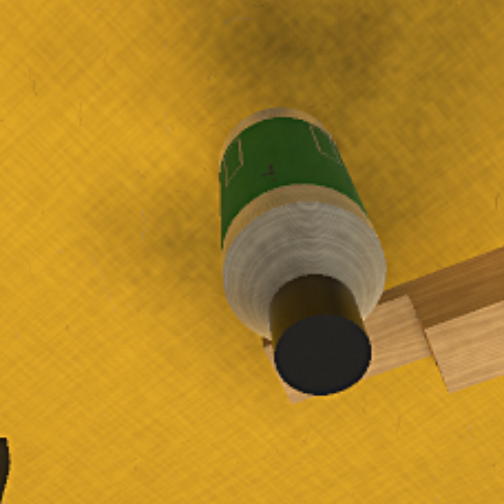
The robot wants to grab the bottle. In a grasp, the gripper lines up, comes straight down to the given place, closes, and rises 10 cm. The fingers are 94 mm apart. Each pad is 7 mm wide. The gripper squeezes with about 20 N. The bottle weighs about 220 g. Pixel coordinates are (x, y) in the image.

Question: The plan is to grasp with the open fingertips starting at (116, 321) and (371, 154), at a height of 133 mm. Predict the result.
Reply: The fingers miss it, and close on air.
